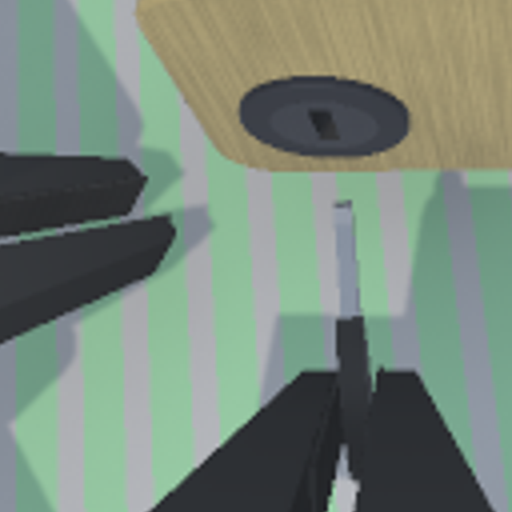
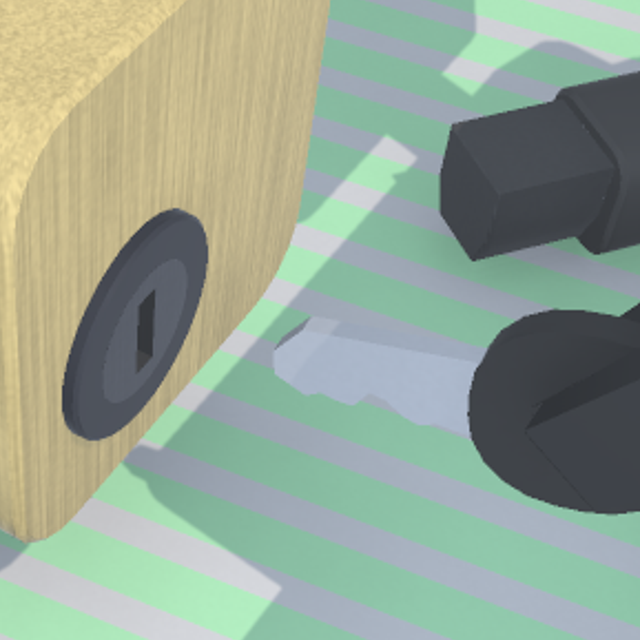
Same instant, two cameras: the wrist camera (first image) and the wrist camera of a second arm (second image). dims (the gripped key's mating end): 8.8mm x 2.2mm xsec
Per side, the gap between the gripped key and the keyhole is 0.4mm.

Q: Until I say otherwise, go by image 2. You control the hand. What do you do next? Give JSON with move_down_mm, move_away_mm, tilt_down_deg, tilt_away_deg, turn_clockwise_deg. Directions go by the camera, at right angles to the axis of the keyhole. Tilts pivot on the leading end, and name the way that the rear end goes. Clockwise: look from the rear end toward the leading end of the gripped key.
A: {"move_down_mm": 3.4, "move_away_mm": -1.3, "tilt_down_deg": 14, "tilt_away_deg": 3, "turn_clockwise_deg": -5}
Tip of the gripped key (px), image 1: (343, 206)
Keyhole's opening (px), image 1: (324, 125)
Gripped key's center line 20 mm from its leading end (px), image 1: (353, 339)
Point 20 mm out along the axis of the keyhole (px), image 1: (315, 263)
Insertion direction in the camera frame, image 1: [0.02, -0.95, 0.32]
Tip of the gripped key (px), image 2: (278, 355)
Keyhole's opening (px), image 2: (145, 332)
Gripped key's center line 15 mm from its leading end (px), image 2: (435, 386)
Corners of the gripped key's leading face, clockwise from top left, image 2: (282, 337), (283, 359), (274, 373), (273, 351)
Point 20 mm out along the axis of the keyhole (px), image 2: (329, 422)
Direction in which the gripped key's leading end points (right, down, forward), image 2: [-0.88, -0.24, 0.40]
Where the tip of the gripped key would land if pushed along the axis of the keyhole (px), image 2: (165, 301)
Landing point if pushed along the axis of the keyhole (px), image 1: (348, 121)

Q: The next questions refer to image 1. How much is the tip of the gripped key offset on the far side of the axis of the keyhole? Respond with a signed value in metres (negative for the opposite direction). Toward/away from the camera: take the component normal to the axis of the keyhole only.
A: -0.002

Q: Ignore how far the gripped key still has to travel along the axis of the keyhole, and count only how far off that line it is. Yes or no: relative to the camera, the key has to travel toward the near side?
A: No

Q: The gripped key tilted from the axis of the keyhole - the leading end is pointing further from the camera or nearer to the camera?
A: Further

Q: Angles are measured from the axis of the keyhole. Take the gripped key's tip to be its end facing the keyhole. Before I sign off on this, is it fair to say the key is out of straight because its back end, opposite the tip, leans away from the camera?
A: No
